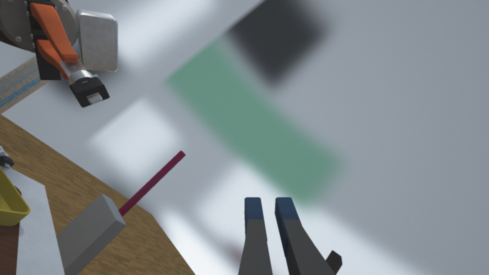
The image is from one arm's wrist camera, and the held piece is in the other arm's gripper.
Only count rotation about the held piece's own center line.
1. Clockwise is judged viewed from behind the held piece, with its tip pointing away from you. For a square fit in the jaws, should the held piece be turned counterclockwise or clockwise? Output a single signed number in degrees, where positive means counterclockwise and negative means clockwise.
+20
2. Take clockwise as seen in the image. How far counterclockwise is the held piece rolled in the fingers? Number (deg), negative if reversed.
+20
